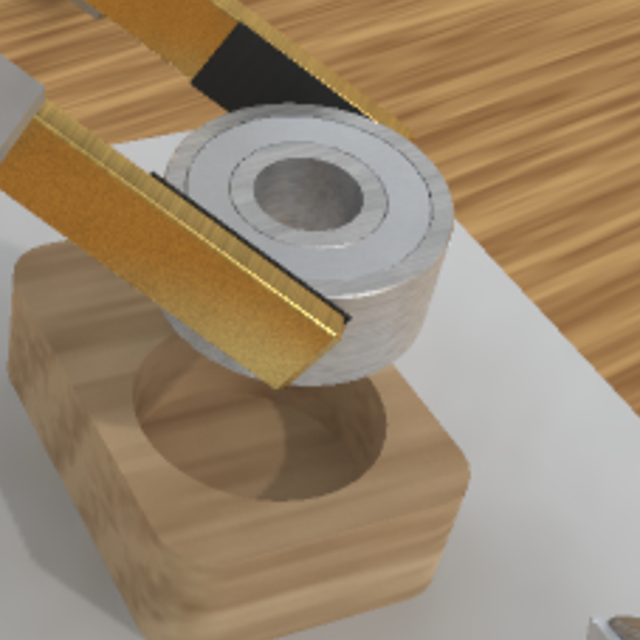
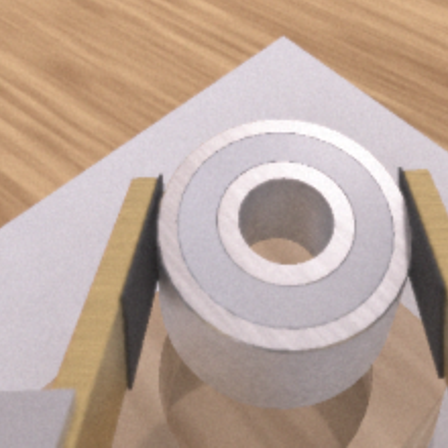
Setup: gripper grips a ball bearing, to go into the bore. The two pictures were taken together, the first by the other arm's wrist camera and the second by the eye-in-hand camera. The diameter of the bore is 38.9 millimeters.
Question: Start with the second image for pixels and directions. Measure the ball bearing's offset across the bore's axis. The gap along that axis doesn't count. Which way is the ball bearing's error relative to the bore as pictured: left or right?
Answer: Right
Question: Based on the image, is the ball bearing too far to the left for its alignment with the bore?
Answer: No
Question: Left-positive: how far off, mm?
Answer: -2.7 mm
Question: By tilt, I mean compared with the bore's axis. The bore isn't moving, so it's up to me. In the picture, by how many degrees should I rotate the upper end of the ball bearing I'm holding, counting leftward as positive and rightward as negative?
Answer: 5°
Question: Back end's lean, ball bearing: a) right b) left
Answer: a
